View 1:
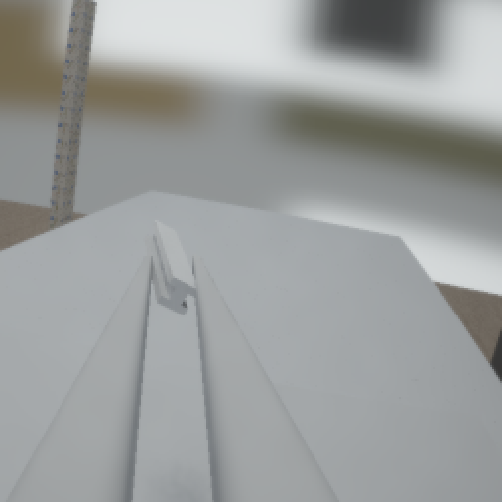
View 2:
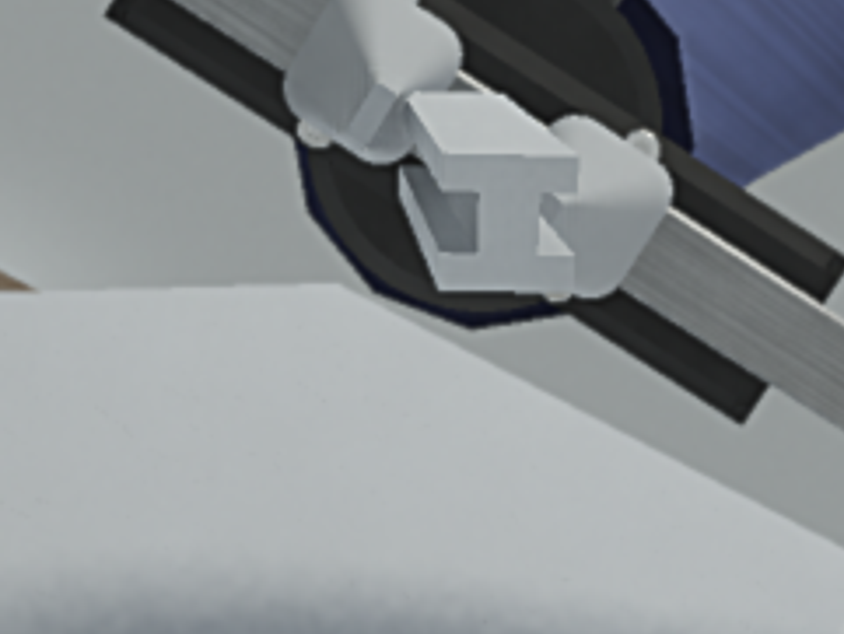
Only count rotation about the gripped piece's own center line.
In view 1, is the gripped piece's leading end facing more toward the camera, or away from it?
away
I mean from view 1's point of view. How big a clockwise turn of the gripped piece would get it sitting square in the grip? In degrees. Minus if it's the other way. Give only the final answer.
-31
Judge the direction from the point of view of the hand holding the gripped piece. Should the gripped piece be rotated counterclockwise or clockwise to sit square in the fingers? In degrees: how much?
31 degrees counterclockwise
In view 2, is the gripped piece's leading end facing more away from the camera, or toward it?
toward
